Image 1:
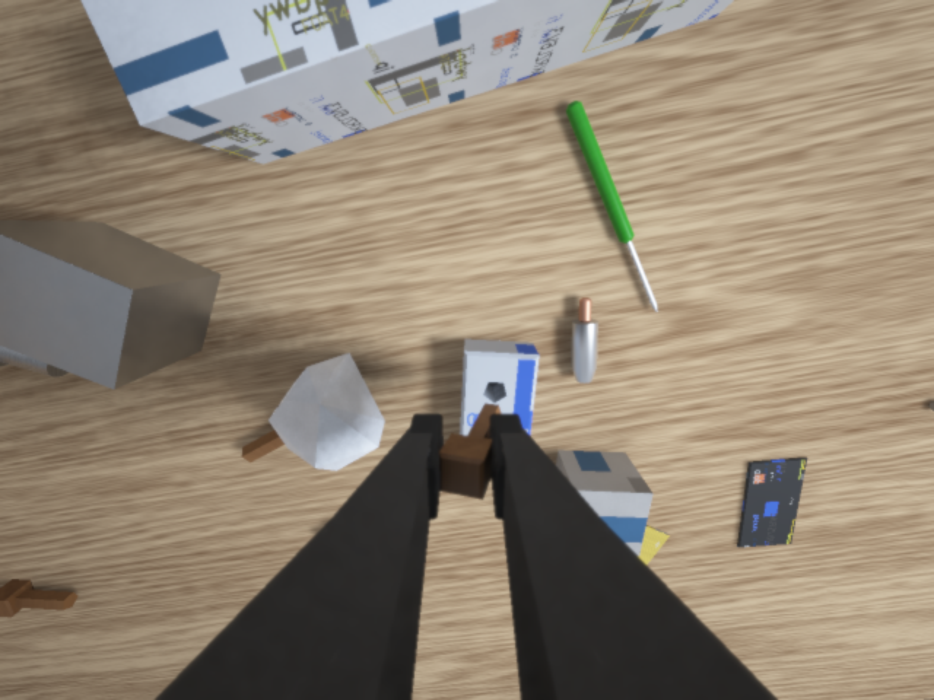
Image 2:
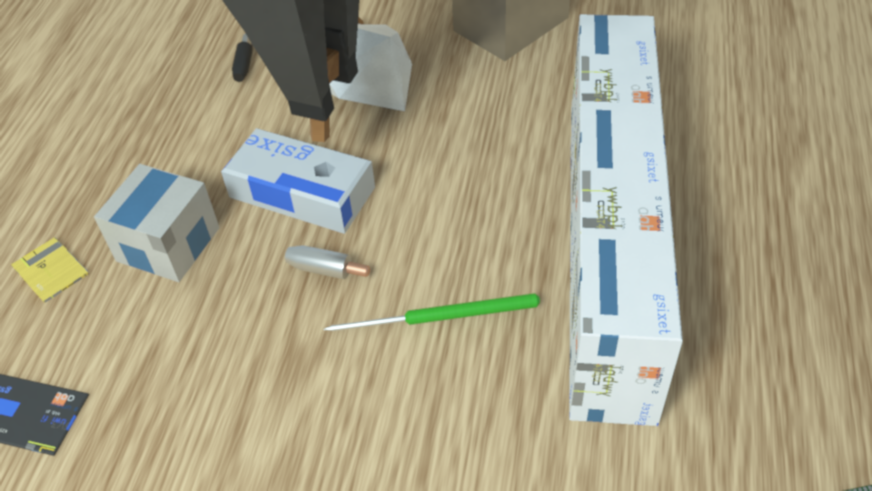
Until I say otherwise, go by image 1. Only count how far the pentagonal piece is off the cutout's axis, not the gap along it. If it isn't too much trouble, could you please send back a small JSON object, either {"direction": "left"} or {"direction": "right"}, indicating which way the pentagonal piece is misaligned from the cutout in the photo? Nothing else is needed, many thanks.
{"direction": "left"}
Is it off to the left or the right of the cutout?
left
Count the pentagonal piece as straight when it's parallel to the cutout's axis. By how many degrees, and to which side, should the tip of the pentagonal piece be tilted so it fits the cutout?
15° to the left
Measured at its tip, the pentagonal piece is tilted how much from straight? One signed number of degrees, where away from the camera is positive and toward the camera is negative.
+2°
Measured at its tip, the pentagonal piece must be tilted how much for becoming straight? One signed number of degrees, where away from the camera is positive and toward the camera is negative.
-2°
